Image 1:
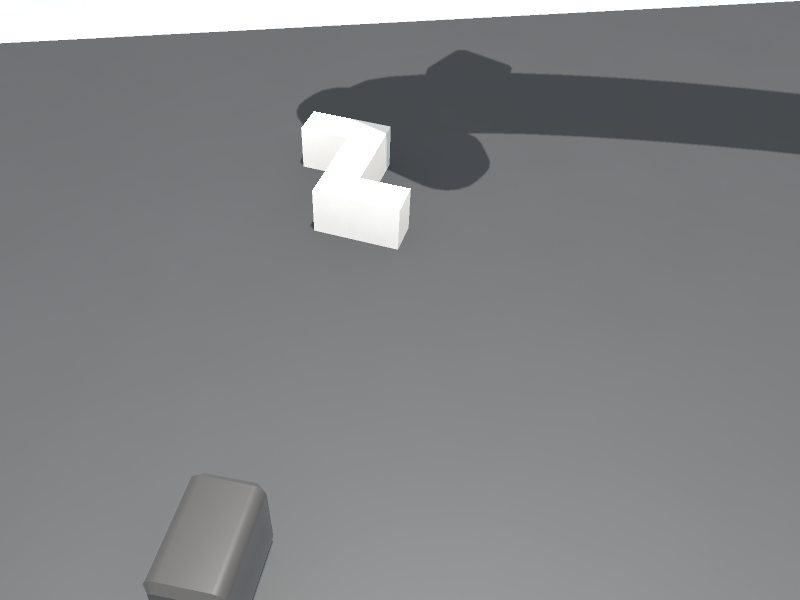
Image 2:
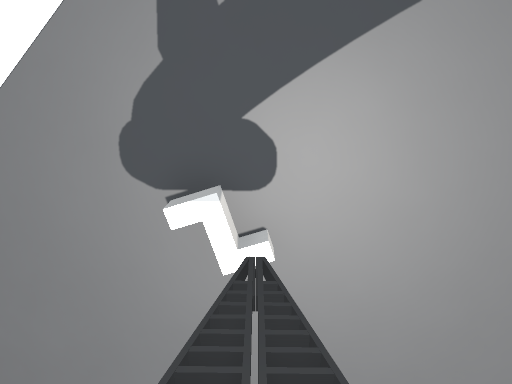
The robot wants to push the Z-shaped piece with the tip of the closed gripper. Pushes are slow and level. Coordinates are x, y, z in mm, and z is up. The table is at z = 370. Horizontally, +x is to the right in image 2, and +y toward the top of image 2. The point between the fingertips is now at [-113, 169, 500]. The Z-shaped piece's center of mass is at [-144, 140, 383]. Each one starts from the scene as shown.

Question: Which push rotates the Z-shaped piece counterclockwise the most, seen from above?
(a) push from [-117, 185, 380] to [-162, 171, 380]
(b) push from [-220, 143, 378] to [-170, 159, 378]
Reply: (a)

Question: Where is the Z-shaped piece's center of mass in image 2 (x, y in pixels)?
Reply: [221, 229]

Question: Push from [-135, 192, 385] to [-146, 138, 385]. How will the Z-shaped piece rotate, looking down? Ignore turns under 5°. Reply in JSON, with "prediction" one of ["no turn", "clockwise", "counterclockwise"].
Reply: {"prediction": "counterclockwise"}

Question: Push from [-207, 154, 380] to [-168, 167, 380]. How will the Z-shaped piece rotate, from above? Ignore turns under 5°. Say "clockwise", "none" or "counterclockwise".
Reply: clockwise

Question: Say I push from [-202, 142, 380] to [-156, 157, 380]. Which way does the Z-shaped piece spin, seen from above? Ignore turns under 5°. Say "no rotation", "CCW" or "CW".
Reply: CW

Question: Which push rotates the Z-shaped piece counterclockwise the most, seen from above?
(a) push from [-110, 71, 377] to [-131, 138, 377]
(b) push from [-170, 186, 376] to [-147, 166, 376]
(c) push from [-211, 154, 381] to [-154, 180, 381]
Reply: (a)

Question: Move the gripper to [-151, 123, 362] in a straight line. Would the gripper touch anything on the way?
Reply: Yes.
